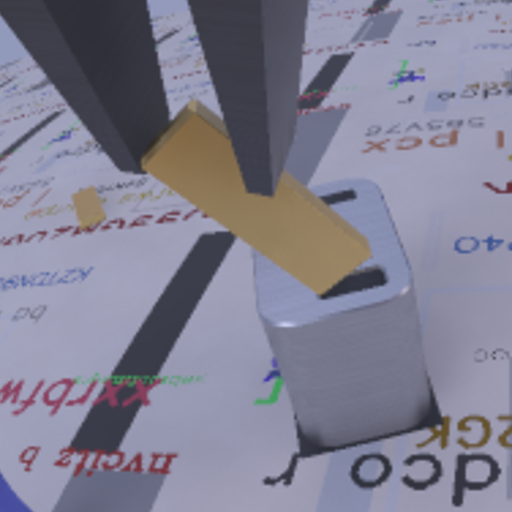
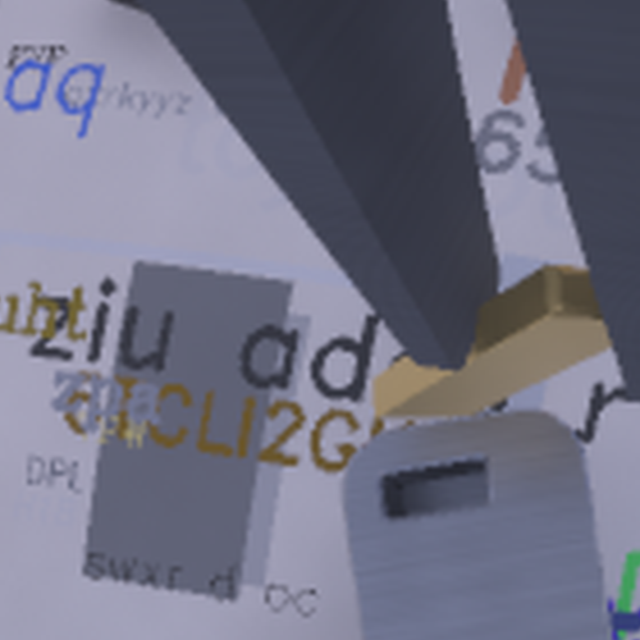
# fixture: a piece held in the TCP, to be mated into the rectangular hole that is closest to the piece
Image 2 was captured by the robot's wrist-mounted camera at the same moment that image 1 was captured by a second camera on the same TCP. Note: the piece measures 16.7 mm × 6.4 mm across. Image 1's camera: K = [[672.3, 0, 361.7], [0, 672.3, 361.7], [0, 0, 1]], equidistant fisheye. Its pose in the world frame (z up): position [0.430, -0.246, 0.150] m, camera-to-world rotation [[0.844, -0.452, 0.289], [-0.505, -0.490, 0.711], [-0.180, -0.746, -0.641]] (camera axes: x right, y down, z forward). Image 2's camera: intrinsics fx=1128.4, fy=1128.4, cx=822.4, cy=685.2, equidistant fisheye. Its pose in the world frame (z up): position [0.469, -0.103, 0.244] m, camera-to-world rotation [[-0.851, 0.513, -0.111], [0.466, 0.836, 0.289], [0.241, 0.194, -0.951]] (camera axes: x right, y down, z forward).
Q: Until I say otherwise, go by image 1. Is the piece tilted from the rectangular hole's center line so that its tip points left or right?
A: Right

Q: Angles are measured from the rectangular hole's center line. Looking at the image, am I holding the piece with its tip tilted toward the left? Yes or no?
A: No

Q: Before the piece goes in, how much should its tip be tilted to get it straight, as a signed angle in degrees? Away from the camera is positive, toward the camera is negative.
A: -2°

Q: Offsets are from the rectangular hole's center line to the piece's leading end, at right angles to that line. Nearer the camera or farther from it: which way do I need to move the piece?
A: Farther from it.

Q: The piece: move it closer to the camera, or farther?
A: Farther

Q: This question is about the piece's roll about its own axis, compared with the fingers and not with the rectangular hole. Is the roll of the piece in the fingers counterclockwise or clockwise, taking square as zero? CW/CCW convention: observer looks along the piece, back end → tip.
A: Counterclockwise
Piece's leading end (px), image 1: (346, 269)
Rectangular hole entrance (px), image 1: (351, 281)
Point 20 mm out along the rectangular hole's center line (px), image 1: (336, 220)
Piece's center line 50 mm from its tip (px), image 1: (181, 142)
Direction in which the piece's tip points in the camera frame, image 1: [0.64, 0.44, 0.63]
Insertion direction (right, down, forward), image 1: [0.16, 0.68, 0.72]
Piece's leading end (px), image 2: (419, 399)
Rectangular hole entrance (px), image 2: (434, 487)
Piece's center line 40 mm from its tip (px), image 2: (549, 325)
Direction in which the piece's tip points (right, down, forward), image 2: [-0.70, 0.03, 0.72]
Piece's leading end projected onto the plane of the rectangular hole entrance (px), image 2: (429, 412)
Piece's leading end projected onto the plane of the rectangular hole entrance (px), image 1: (356, 313)

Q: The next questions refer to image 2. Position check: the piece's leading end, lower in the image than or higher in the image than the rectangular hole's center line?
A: Higher
